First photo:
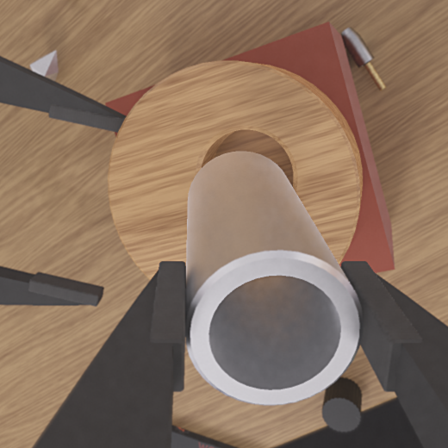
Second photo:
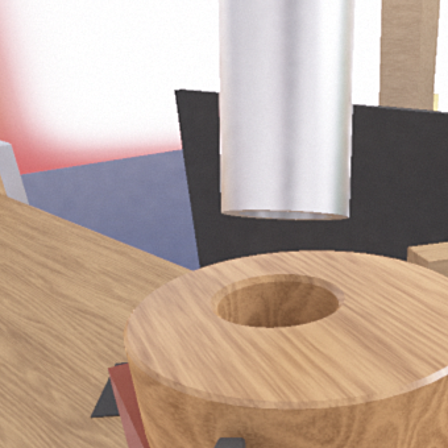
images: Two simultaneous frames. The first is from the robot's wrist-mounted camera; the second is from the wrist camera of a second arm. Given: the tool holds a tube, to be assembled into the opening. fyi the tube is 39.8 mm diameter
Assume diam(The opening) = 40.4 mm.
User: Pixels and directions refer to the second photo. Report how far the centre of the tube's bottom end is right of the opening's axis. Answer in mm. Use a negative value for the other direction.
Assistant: 4
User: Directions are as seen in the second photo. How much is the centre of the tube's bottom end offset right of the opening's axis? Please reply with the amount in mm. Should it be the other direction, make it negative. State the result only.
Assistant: 4
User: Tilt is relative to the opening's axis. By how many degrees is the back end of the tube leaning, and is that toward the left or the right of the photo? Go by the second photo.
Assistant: 4°, toward the right.
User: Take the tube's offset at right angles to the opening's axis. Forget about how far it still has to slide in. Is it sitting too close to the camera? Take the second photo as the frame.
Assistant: No
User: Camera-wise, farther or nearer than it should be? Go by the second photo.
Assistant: Farther
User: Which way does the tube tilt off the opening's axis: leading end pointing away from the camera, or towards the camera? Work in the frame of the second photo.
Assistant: Towards
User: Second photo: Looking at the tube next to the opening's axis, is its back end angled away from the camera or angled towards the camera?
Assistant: Away
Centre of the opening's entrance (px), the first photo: (244, 178)
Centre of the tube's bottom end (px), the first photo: (239, 202)
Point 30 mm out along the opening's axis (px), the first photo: (226, 191)
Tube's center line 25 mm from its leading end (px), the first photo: (246, 225)
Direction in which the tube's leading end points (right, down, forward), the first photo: [0.00, -0.34, 0.94]
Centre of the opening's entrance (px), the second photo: (277, 298)
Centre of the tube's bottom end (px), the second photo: (285, 215)
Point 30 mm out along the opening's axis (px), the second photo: (271, 206)
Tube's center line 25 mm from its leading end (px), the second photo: (286, 129)
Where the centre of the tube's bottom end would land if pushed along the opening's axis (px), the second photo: (290, 292)
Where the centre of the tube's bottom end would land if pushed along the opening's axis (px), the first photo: (254, 189)
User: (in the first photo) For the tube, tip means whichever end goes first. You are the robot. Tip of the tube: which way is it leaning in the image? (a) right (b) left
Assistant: b
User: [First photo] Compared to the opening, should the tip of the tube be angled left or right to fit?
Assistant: Right.
